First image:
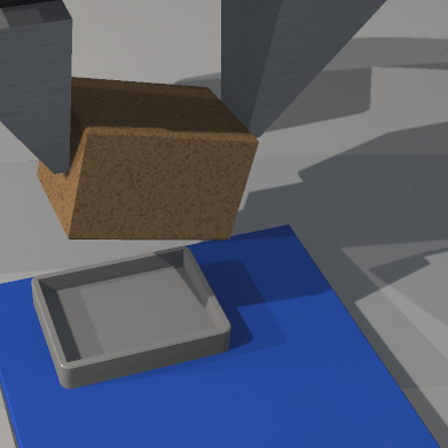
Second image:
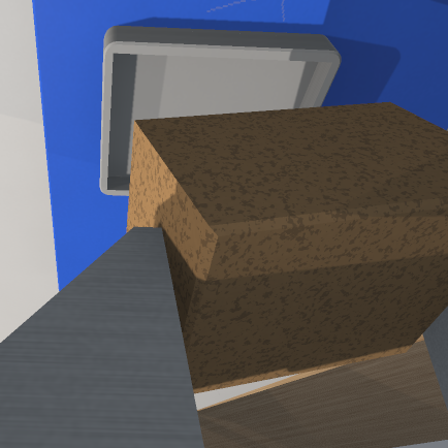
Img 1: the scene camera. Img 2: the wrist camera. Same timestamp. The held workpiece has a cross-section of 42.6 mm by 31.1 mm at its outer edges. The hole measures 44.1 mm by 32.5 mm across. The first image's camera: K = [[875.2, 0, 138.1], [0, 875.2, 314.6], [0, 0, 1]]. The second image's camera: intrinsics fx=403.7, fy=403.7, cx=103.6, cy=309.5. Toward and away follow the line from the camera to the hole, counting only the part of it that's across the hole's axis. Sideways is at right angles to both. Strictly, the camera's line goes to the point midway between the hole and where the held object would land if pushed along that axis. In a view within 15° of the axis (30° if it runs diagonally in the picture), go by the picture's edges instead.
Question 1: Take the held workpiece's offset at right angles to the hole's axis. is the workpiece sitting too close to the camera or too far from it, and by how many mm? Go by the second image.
too close to the camera, 3.2 mm
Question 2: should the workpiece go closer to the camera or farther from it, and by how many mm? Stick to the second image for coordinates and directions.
farther from the camera, 3.2 mm
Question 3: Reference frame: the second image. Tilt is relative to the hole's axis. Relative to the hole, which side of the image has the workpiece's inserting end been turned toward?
Left
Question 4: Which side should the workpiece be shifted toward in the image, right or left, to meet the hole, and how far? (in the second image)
Left, 3.4 mm
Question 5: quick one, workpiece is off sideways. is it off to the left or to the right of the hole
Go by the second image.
to the right
